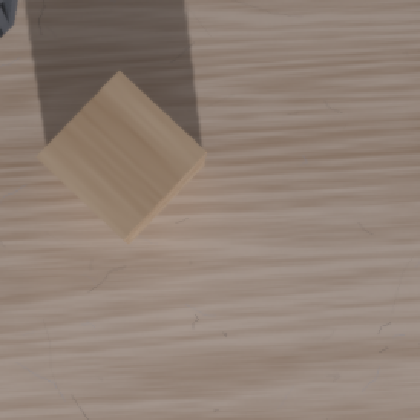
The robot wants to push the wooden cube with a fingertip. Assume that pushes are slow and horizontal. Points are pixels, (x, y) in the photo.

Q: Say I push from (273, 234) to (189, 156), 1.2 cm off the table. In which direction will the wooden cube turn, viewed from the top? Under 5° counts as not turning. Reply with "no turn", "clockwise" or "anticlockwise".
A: anticlockwise
